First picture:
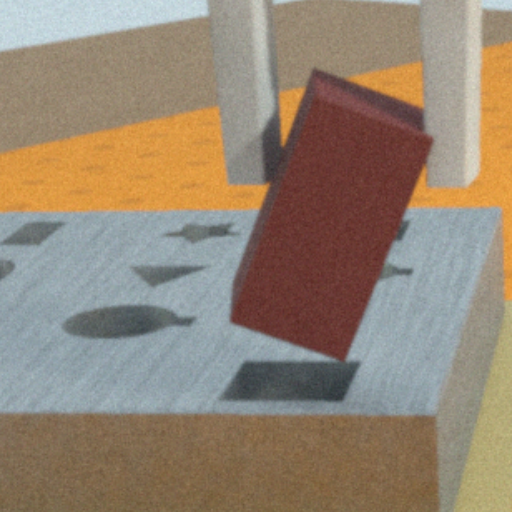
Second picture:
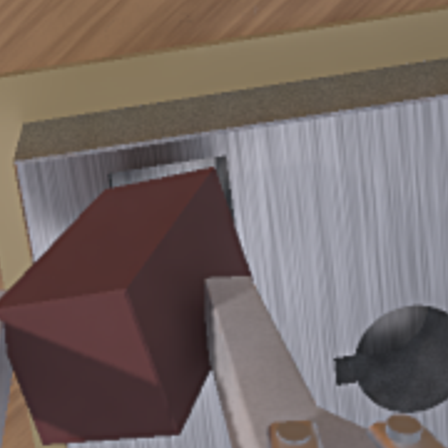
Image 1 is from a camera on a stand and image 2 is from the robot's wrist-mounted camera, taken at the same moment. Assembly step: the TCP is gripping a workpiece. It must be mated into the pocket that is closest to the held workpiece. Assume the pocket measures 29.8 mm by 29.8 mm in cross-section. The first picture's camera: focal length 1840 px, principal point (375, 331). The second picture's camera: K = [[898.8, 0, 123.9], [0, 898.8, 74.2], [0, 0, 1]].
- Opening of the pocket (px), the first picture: (292, 380)
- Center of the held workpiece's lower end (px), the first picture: (286, 322)
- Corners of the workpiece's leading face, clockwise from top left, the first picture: (233, 284), (339, 321), (342, 361), (230, 323)
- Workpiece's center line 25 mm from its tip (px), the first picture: (323, 227)
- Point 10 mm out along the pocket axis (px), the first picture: (289, 340)
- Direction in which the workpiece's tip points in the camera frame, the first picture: [-0.36, 0.88, 0.31]
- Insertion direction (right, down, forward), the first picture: [0.04, 0.95, 0.30]
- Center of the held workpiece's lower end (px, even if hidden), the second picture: (178, 232)
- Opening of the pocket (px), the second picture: (175, 220)
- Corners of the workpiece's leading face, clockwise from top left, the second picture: (107, 189), (214, 167), (251, 277), (145, 293)
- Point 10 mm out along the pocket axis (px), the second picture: (179, 236)
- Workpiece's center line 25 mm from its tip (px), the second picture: (142, 285)
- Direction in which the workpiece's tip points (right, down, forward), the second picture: [0.36, -0.28, 0.89]
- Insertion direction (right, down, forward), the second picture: [-0.04, -0.21, 0.98]
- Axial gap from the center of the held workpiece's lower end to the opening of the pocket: 15.7 mm
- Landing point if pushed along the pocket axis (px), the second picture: (172, 208)
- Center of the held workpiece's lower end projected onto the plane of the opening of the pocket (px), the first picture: (290, 384)
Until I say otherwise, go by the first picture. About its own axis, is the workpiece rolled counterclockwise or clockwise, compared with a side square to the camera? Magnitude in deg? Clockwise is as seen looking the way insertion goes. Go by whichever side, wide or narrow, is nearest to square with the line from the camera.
7° counterclockwise
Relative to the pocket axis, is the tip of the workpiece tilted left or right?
Left
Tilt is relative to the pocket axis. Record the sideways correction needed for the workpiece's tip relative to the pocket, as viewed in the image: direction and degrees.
Right, 23°
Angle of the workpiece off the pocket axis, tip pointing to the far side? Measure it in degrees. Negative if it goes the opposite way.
+4
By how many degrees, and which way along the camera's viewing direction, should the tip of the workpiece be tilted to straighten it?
4° toward the camera
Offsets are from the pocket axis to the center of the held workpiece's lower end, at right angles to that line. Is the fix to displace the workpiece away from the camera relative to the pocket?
Yes
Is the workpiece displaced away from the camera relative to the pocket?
No
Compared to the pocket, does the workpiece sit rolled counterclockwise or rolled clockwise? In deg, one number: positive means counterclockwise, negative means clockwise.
+11
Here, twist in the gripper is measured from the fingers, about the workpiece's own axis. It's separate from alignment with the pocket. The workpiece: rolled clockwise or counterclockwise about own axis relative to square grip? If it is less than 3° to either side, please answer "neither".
Counterclockwise
